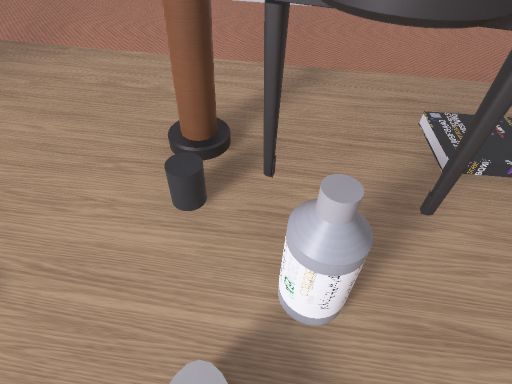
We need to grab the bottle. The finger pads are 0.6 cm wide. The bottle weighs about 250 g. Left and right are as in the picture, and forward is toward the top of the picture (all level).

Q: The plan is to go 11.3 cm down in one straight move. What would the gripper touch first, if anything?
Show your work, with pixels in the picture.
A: Path of the gripper's tip: (343, 192) to (316, 277)
Height above the table: 13.1 cm to 1.9 cm
After 10.2 cm, the body of the gripper hits the bottle at (326, 176).
Answer: The bottle
